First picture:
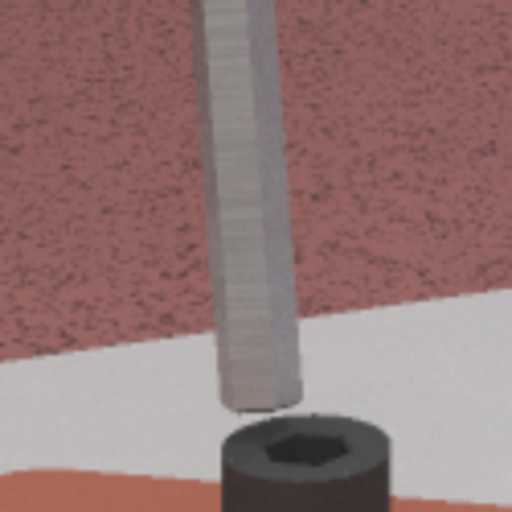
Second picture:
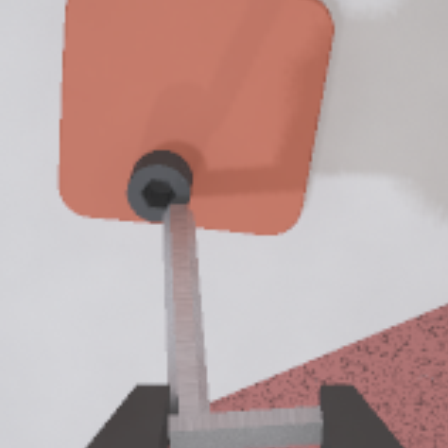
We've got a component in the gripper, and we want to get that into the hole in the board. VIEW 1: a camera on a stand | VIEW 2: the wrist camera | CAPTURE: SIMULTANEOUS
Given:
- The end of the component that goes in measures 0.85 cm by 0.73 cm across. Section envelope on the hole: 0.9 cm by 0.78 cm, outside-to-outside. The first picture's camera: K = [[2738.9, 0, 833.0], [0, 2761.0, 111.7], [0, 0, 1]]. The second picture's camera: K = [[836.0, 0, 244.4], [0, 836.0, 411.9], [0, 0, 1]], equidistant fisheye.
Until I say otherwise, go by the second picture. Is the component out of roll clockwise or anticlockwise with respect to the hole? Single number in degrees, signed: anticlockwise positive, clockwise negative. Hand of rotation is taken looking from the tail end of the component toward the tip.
7
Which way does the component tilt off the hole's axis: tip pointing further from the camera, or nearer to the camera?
nearer
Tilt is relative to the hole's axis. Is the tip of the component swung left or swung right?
It's swung left.
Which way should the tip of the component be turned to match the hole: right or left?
Right
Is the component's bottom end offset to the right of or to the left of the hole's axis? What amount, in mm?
right, 6.2 mm
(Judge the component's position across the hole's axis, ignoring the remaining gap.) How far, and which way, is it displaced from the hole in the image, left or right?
6.2 mm right
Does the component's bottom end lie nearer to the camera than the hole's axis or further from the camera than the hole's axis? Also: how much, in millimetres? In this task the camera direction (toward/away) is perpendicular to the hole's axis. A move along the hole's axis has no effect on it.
further, 3.7 mm
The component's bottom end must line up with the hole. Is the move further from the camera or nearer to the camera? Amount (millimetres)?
nearer, 3.7 mm
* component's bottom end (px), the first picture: (262, 406)
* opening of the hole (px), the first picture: (306, 447)
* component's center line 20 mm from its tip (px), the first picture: (247, 211)
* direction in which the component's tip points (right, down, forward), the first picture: [0.05, 0.99, 0.11]
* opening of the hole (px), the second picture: (158, 194)
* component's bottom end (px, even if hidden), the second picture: (178, 214)
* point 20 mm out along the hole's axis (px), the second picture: (151, 227)
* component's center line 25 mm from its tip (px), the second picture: (181, 274)
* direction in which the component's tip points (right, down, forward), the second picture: [-0.09, -0.75, 0.65]
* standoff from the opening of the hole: 2.2 mm
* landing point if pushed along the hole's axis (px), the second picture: (178, 211)
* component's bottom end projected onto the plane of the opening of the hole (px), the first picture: (262, 425)
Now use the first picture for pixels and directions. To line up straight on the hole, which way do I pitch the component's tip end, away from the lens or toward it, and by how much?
Away from the lens, 11°
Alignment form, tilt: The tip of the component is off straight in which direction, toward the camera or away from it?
The tip is off straight by 11° toward the camera.
